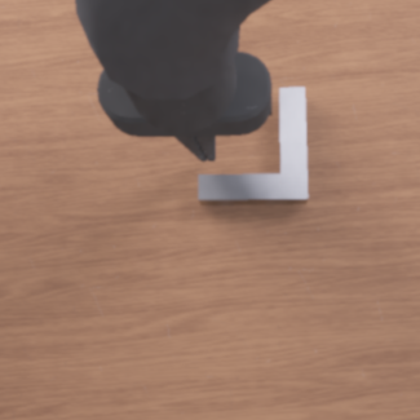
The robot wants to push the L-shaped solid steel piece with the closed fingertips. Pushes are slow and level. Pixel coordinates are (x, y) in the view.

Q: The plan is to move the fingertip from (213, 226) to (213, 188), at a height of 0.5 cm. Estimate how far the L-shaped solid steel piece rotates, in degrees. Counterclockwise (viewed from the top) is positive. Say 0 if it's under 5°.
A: -14
